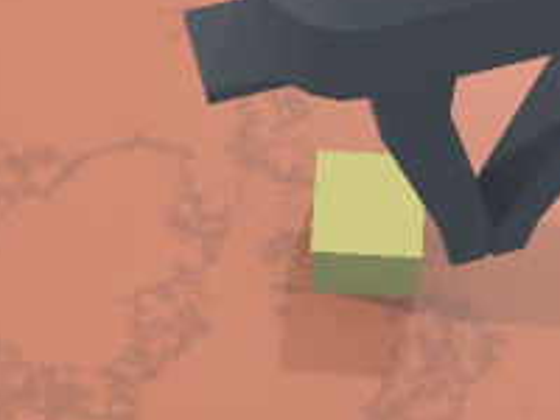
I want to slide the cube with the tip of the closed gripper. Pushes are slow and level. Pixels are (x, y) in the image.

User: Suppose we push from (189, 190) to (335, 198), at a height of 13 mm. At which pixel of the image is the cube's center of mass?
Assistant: (367, 224)

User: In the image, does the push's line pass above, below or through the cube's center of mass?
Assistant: Above it

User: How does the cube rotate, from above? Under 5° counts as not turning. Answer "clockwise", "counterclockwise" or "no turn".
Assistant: clockwise
